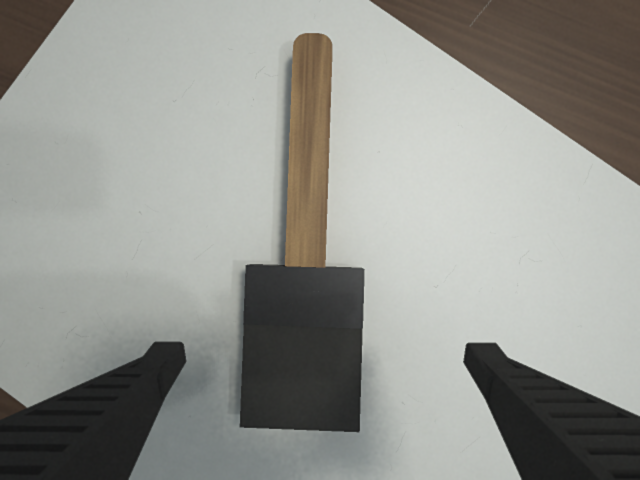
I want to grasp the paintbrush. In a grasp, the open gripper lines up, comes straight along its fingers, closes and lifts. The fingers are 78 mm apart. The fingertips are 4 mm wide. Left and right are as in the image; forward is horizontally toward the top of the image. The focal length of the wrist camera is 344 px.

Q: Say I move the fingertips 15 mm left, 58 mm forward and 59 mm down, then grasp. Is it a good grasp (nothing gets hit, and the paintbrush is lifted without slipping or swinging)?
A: Yes

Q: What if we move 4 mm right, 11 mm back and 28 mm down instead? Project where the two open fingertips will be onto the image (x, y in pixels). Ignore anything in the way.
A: (228, 359) and (444, 359)

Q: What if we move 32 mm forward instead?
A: (187, 237) and (462, 237)

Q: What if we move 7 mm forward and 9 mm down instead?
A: (197, 320) and (451, 320)
